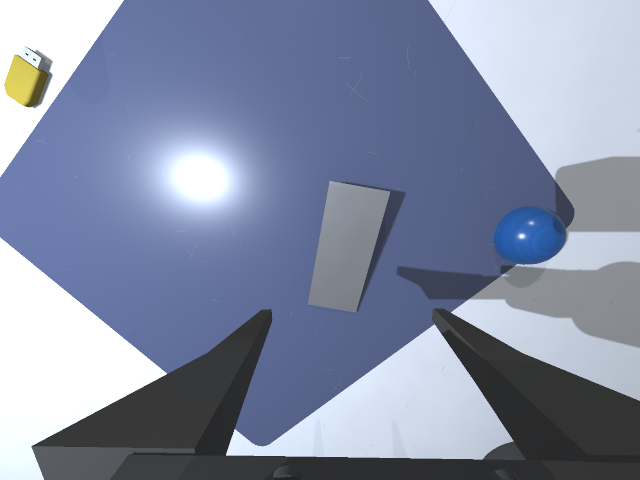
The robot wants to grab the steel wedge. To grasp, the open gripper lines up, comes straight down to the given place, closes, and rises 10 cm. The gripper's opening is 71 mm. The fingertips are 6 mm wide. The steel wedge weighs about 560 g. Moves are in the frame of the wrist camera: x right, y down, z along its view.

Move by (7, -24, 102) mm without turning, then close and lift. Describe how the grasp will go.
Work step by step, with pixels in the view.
Open fingertips: (303, 250) and (384, 249)
Their height above the table: 6 mm
Way in: clear.
The fingers overlap it by 9 mm from their tips.
Width at the pads: 48 mm
Once gripped, the pads press on it about 10° from head-on.
Weight: about 560 g
Center of mass: (347, 236), 12 mm horizontally from the middle of where it's gripped
The pads can hold that.
Answer: It's held firmly, and lifts cleanly.

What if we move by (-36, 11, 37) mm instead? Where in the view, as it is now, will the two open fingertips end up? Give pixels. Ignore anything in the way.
(225, 313) and (342, 313)

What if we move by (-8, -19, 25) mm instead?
(267, 266) and (396, 265)

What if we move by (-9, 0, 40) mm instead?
(270, 294) and (385, 293)

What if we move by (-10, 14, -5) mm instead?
(245, 350) and (412, 351)
